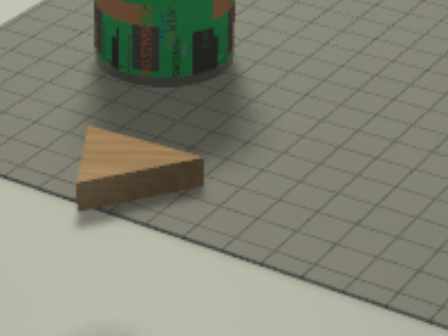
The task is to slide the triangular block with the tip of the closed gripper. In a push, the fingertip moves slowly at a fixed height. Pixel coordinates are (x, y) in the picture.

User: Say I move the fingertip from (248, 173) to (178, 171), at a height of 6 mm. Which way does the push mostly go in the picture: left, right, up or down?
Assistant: left

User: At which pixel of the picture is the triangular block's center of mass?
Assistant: (122, 168)

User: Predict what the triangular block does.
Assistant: It slides along with almost no turn.
